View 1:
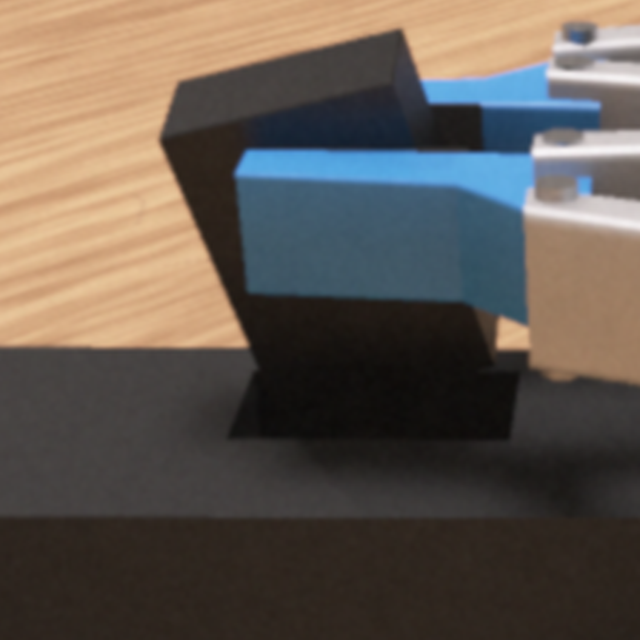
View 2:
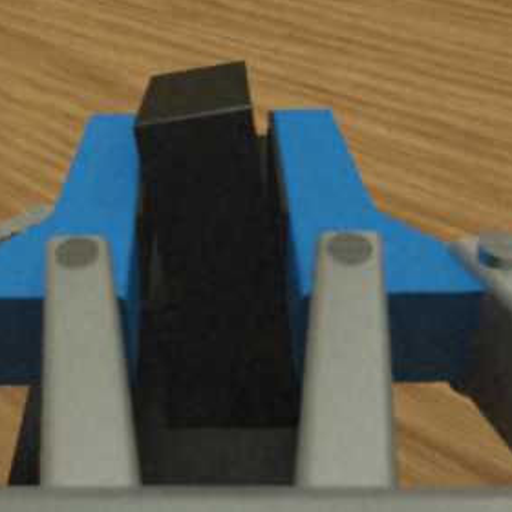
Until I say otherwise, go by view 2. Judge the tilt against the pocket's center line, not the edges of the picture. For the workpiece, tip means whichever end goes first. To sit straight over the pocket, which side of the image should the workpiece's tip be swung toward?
Left
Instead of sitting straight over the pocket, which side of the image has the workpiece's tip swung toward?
Right
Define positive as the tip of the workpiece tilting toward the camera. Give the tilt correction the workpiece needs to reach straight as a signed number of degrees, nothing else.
-14
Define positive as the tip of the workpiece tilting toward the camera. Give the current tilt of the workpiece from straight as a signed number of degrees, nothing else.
14
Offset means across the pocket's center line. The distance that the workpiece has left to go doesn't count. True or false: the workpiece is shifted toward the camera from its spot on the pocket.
True
